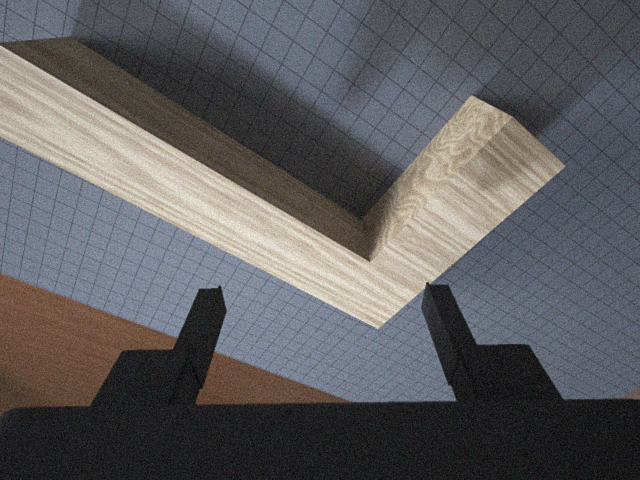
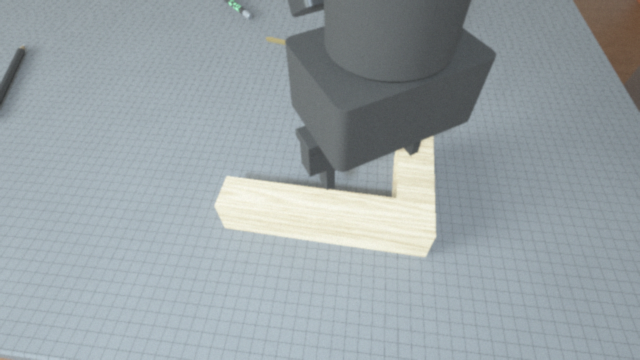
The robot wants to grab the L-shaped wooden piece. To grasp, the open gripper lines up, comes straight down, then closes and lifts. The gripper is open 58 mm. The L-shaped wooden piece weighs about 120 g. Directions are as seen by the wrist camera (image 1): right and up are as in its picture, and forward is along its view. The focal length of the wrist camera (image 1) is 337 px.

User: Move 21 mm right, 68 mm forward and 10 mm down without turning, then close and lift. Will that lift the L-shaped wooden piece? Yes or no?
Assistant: No

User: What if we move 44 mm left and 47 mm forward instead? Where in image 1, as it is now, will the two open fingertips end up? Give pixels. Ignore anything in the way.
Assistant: (153, 279) and (287, 277)

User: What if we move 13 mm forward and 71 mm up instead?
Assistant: (235, 76) and (411, 72)

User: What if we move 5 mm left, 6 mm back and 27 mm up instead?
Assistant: (197, 202) and (410, 198)

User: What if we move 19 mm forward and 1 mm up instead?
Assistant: (238, 285) and (405, 282)

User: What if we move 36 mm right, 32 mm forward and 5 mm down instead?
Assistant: (341, 297) and (491, 294)

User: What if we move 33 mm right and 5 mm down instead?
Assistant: (337, 316) and (537, 313)

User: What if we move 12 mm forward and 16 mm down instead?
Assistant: (234, 341) and (411, 338)
